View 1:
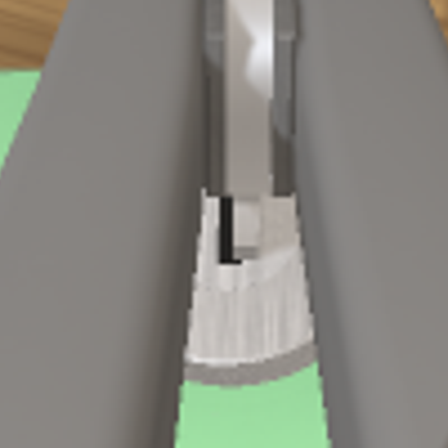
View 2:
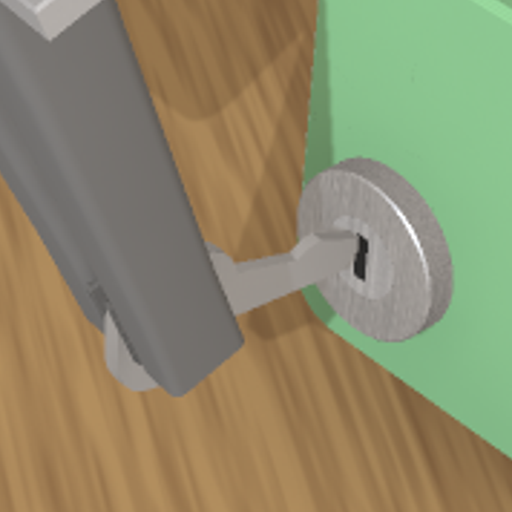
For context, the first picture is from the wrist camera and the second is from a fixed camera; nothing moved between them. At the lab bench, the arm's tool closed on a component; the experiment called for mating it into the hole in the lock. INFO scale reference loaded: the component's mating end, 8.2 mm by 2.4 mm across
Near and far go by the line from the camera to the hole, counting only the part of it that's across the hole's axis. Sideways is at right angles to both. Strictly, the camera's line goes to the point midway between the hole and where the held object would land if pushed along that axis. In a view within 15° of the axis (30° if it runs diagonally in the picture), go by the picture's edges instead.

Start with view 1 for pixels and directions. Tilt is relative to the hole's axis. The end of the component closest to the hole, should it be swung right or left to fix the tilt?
It should be swung right.
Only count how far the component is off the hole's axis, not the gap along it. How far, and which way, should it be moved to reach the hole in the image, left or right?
1 mm left
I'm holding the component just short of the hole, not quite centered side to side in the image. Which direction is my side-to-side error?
Rightward.
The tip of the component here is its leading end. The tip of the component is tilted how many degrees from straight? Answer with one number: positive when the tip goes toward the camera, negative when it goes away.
-1.7°
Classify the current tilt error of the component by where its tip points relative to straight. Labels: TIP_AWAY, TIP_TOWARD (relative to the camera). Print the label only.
TIP_AWAY
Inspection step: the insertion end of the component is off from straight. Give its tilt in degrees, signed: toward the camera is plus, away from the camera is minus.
-1.7°
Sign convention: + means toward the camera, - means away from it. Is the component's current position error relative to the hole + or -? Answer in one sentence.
The error is +.
